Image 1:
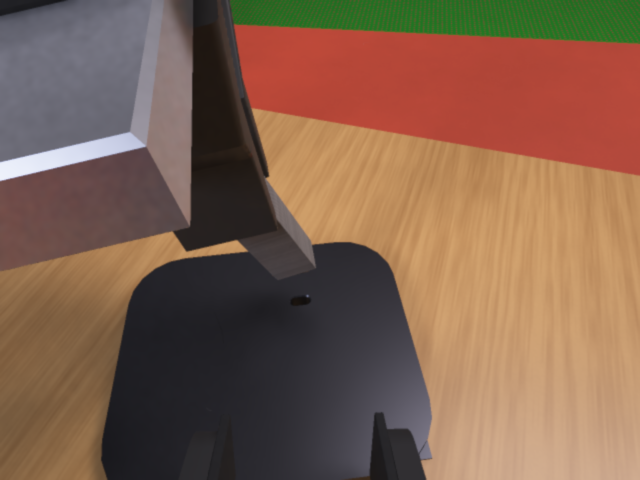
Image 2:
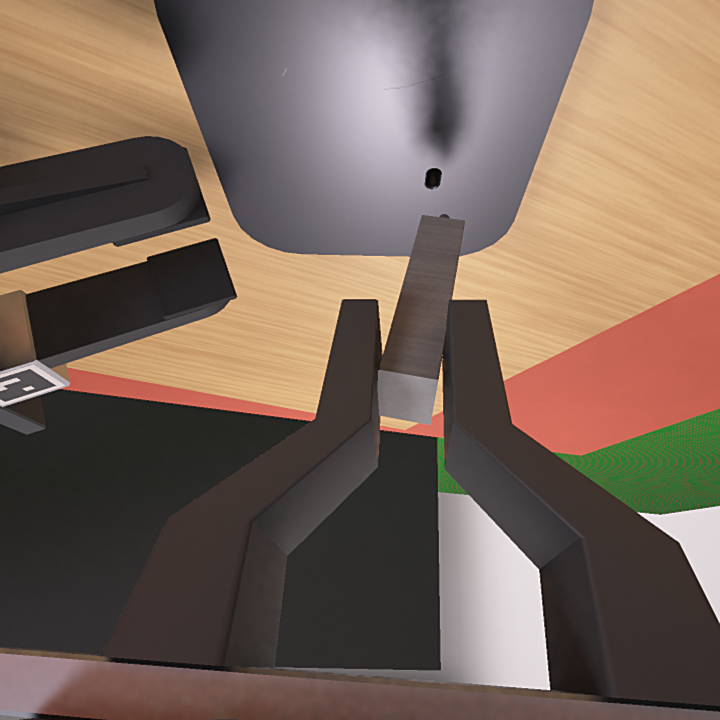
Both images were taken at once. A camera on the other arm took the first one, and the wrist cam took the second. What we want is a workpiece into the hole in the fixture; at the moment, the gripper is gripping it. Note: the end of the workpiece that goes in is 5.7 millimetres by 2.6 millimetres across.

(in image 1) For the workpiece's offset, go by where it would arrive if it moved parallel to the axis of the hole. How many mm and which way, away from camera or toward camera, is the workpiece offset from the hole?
2.4 mm away from the camera.
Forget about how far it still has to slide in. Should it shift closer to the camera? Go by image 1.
Yes
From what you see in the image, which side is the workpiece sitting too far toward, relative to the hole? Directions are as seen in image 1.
The right
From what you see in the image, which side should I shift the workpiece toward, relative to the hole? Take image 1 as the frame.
The left
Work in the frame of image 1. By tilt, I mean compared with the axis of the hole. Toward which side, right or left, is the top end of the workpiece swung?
left
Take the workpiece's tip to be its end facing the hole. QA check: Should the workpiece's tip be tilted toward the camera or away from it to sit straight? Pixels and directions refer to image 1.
The tip should be tilted 11° toward the camera.
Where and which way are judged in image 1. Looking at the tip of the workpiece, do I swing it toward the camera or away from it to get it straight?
Toward
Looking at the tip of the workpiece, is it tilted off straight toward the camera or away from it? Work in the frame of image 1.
Away
